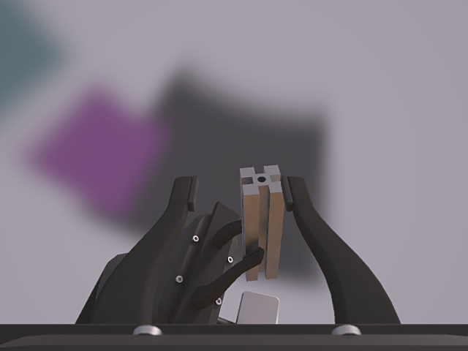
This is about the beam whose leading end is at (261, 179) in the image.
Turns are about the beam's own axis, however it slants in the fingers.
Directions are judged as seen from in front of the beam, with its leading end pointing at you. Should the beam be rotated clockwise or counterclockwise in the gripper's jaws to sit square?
Clockwise

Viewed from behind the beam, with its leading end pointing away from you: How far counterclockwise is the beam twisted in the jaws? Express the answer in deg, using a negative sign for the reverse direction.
-18

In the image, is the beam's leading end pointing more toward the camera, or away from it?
Toward

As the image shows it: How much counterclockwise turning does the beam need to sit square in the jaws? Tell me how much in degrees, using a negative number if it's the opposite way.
-18
